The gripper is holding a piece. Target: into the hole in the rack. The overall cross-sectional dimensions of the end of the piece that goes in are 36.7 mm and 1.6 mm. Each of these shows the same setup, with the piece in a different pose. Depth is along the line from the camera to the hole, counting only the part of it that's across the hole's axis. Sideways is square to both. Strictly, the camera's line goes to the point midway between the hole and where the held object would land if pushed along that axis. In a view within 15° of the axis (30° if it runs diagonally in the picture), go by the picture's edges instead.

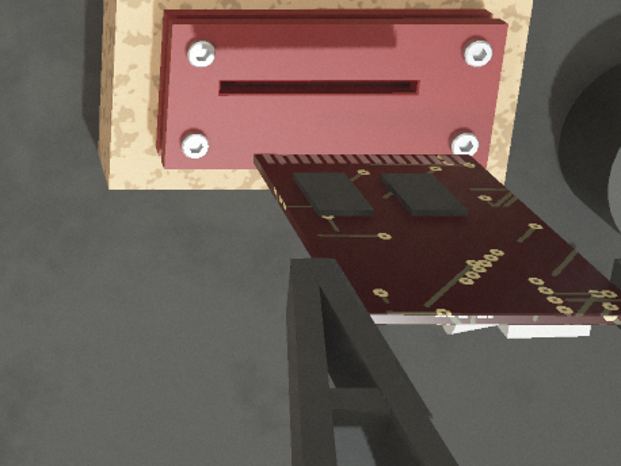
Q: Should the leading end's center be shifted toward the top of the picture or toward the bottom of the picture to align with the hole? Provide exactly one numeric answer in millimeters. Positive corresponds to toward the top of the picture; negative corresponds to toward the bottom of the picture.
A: 3.6
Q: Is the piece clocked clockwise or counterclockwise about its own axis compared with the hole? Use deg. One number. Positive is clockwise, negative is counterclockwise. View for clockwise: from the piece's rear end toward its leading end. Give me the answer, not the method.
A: 0
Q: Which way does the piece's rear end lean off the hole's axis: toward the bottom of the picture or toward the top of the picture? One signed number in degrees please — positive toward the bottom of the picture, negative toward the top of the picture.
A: -2
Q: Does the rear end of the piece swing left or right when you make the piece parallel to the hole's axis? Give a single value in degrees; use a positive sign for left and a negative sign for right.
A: -1
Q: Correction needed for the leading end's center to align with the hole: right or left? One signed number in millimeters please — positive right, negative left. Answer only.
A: 0.0

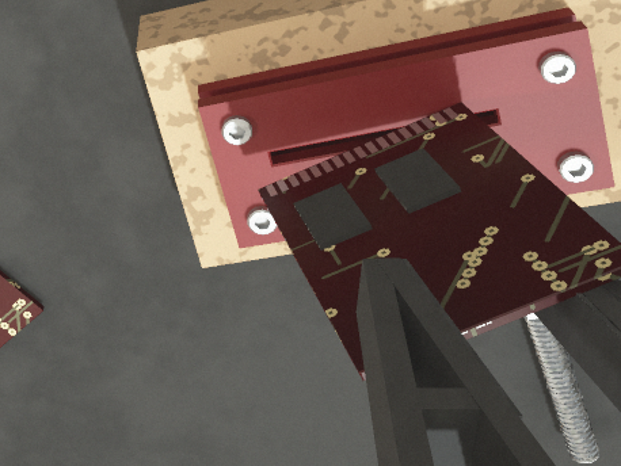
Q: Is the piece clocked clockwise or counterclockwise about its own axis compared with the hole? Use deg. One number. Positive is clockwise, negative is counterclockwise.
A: -8
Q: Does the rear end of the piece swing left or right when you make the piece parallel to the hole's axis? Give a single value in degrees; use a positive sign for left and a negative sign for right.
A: 12
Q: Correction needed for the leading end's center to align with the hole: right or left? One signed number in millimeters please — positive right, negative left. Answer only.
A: 4.0

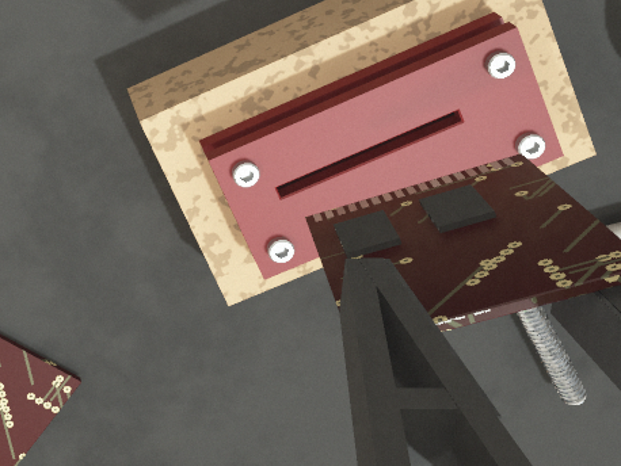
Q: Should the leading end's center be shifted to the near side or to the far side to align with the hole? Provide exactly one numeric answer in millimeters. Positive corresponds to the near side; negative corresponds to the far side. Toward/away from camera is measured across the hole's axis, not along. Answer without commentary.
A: -6.4
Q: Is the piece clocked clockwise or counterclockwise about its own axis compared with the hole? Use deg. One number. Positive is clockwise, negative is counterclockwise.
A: 4
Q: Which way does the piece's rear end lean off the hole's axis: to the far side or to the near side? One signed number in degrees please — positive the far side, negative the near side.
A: -14
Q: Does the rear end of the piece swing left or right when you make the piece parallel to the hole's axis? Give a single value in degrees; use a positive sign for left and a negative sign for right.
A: -2

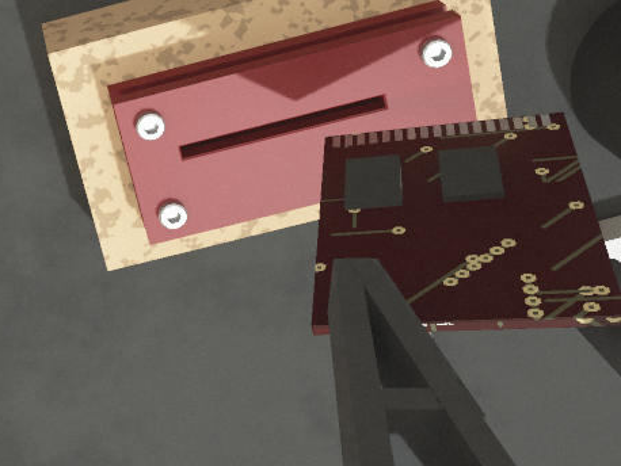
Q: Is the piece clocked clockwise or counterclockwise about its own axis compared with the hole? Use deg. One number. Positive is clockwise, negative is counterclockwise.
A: -2
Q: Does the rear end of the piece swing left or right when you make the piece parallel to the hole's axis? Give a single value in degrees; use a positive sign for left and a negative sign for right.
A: -19
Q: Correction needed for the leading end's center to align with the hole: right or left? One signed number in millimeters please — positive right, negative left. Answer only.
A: -20.5

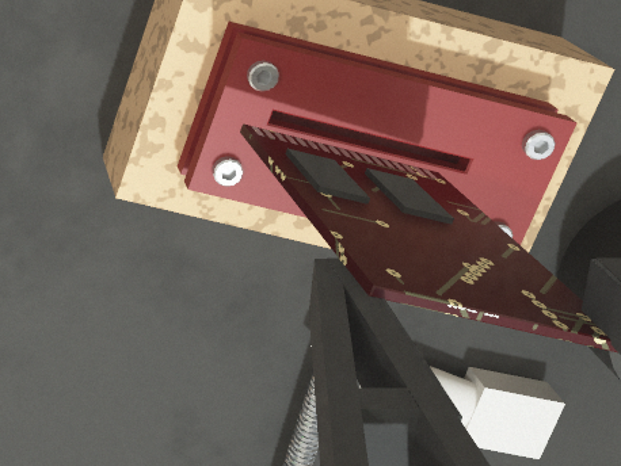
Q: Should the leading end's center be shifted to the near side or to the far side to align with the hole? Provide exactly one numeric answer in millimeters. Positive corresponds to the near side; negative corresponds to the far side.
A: -6.8
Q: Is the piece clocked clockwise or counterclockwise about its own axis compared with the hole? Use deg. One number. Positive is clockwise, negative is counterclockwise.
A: 1
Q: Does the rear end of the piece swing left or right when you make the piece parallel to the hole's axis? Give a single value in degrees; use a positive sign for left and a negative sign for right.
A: 3
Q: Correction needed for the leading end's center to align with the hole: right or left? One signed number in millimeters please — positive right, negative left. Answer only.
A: 5.1

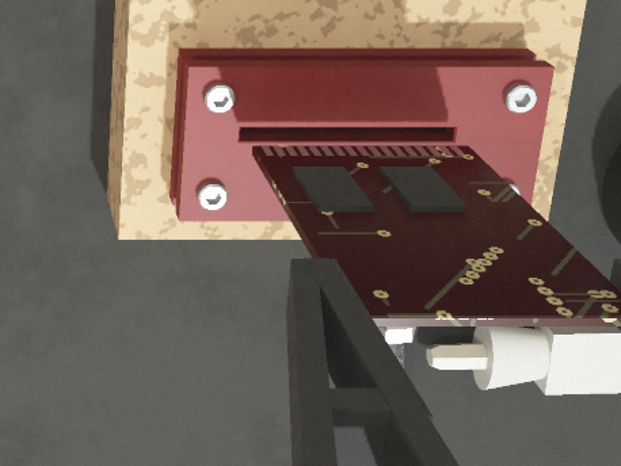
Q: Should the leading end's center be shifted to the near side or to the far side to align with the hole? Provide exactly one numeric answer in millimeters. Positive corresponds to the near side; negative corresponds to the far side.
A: 0.0
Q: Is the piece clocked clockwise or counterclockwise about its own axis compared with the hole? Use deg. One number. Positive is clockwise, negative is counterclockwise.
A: 0
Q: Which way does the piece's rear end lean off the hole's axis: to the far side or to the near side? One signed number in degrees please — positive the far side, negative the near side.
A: 0
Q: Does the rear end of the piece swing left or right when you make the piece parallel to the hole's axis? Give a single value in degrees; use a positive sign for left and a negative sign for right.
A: 0
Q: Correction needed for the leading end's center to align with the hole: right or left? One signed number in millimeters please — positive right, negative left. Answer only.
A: 0.0

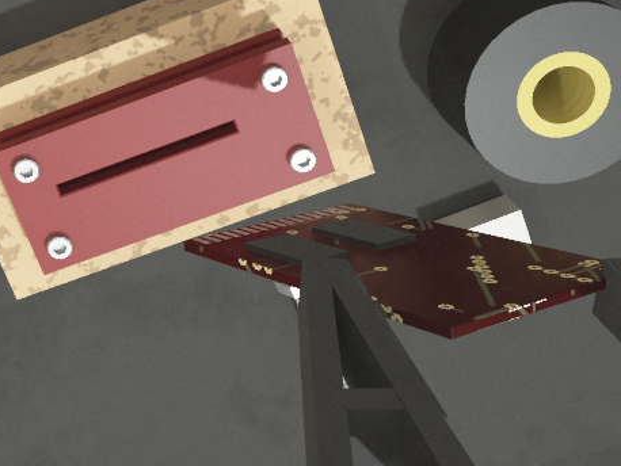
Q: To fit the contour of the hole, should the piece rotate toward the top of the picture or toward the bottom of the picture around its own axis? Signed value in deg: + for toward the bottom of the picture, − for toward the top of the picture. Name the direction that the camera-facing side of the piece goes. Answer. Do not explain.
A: 22
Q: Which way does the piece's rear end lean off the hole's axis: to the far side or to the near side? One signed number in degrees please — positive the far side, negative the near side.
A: -3
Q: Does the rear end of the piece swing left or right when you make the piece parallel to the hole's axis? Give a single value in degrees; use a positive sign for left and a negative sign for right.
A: 32
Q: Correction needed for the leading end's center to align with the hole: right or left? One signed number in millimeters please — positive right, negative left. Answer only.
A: -15.5
